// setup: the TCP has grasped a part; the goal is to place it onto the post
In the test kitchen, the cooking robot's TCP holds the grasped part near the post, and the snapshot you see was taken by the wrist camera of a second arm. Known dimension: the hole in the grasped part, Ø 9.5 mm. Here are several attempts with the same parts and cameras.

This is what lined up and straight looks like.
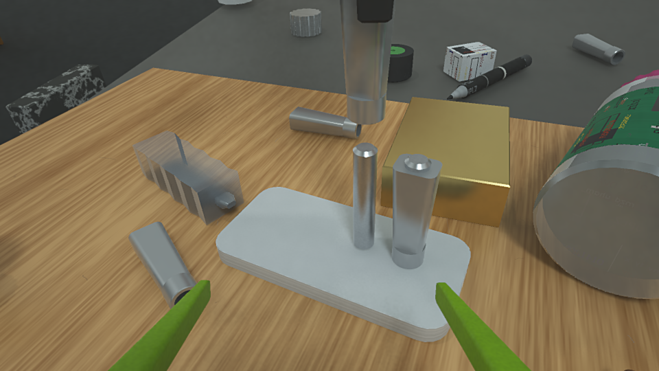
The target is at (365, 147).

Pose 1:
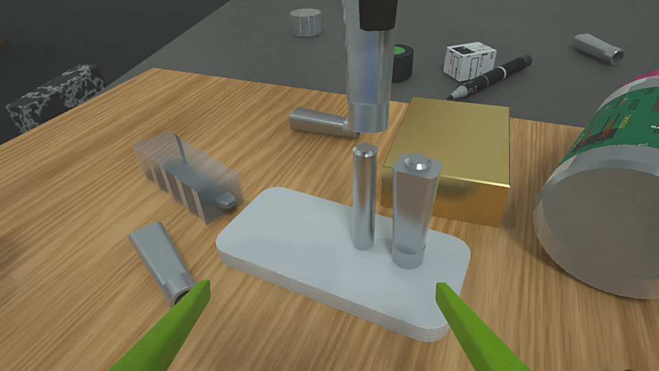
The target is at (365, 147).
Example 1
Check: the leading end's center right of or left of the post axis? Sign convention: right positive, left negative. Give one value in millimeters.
0.8
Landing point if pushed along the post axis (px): (367, 163)

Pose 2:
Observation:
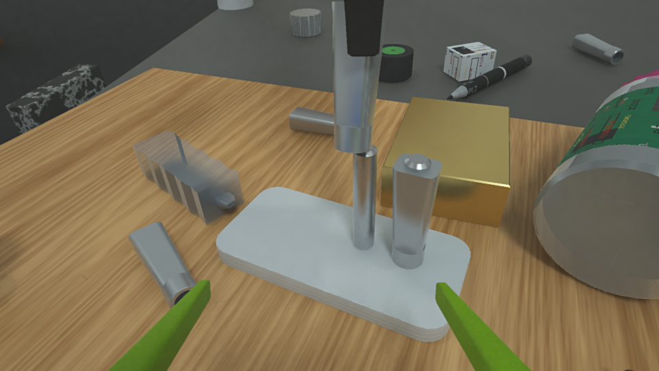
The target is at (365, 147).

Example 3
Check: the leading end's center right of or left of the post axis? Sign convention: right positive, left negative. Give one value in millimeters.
-4.5
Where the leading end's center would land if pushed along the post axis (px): (352, 155)

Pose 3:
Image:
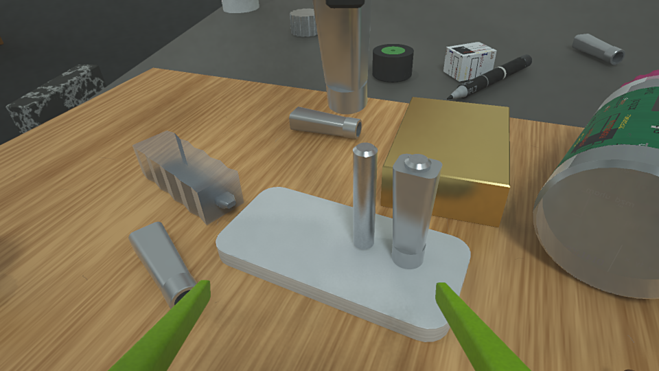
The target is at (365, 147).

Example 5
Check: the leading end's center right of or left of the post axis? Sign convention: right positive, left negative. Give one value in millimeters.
-6.0
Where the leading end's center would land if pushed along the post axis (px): (348, 150)

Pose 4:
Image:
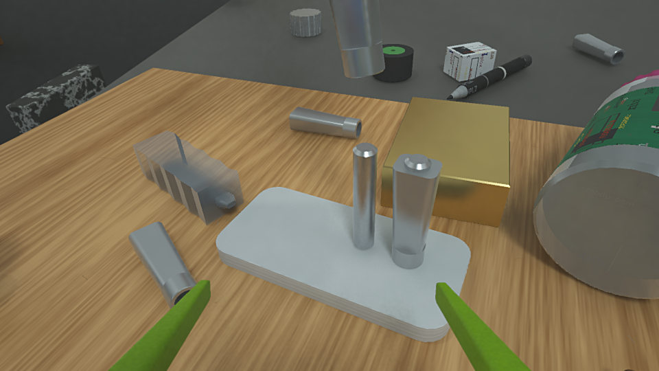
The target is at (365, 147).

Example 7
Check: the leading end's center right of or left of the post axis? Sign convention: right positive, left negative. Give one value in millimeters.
-0.5
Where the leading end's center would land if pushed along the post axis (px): (364, 145)

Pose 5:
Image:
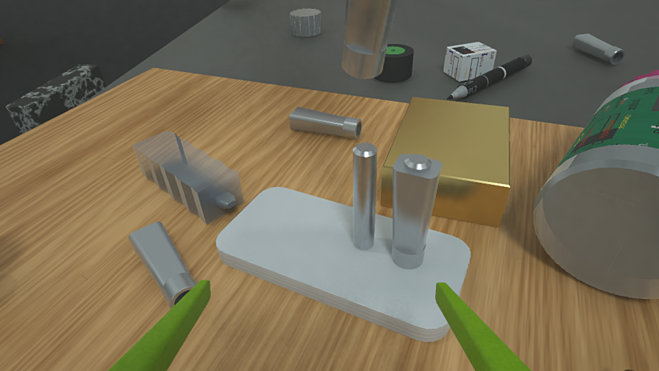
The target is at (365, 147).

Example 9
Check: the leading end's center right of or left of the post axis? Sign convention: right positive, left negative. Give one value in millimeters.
-1.4
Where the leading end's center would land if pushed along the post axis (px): (361, 146)

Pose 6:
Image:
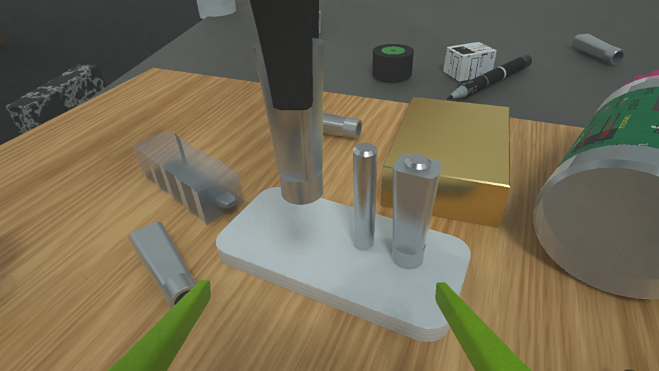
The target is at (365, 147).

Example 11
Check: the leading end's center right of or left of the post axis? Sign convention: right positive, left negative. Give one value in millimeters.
-21.0
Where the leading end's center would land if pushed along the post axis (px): (302, 192)

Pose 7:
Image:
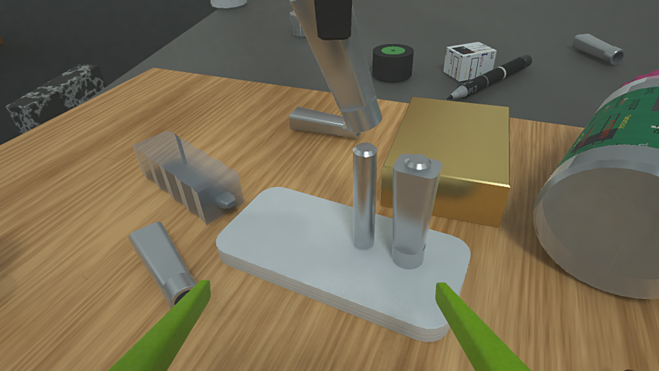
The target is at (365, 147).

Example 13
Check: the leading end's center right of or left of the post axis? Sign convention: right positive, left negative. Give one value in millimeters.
-0.4
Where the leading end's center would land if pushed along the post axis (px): (364, 144)
